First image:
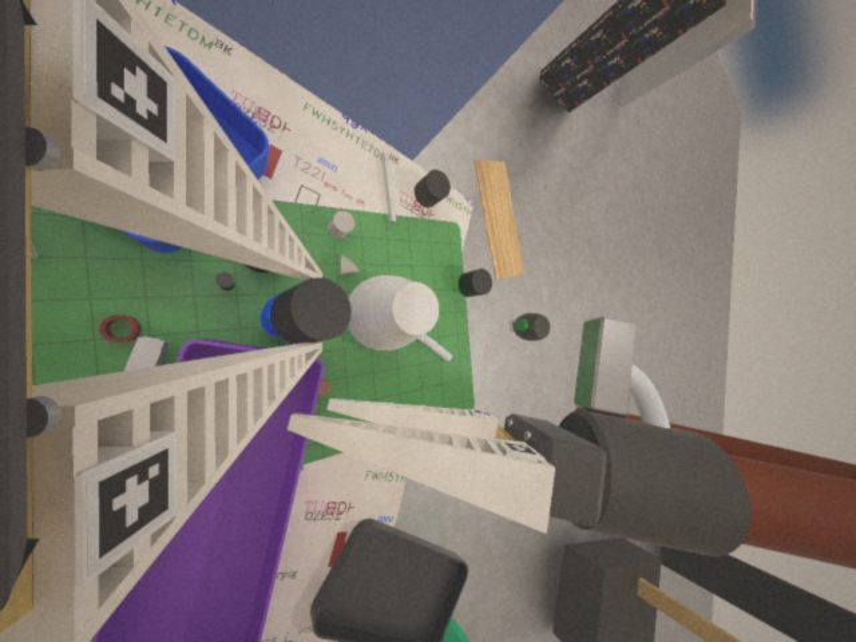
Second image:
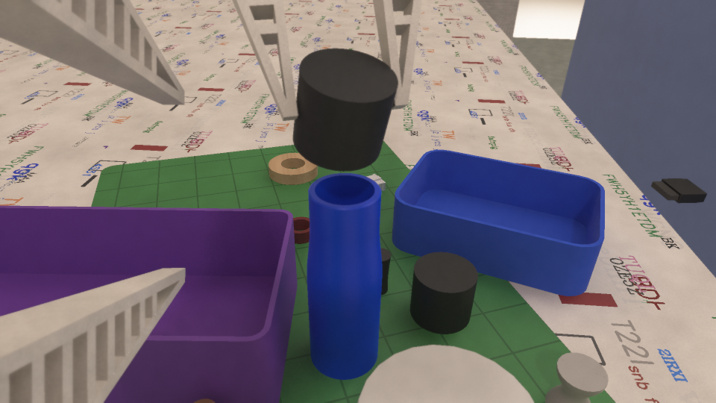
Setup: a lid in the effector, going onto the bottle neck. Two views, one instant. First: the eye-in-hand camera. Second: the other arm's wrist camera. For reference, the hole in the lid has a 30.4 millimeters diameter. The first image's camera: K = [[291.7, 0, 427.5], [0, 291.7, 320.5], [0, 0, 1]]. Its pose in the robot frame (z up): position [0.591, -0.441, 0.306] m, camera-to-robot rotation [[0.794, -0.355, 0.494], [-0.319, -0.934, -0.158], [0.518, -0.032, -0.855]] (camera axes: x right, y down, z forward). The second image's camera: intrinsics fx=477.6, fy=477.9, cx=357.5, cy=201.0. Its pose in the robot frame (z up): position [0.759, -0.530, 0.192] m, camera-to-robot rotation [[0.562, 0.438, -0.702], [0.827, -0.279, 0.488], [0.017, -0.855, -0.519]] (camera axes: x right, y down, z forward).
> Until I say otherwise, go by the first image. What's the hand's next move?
Swing the lid's rear end 15 deg to the left and 6 deg toward the bottom of the picture, pivoting on its leading end. Shift the lid 1.0 mm to the left and 3.2 mm toward the top of the picture. Then slide it straight on.
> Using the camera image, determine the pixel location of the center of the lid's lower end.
[299, 316]
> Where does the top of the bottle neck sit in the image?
[293, 312]
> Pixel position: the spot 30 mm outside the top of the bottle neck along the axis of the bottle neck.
[300, 309]
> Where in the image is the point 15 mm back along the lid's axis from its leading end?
[311, 312]
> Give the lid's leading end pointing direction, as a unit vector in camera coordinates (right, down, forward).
[-0.72, 0.13, 0.68]
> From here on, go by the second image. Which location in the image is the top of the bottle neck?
[344, 189]
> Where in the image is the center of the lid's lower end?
[337, 142]
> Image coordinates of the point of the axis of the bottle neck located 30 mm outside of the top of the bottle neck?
[345, 119]
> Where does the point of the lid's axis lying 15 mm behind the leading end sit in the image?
[343, 109]
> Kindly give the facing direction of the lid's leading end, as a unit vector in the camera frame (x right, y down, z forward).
[-0.17, 0.70, 0.70]
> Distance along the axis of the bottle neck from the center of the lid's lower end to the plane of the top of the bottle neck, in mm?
21.6 mm
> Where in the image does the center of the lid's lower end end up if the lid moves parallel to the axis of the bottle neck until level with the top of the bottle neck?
[337, 191]
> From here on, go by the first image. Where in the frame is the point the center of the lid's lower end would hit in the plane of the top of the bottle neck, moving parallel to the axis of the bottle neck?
[295, 317]
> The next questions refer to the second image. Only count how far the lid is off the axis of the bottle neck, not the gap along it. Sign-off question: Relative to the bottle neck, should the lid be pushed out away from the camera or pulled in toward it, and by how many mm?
Out away from the camera, 1.5 mm
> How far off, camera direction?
1.5 mm too close to the camera.
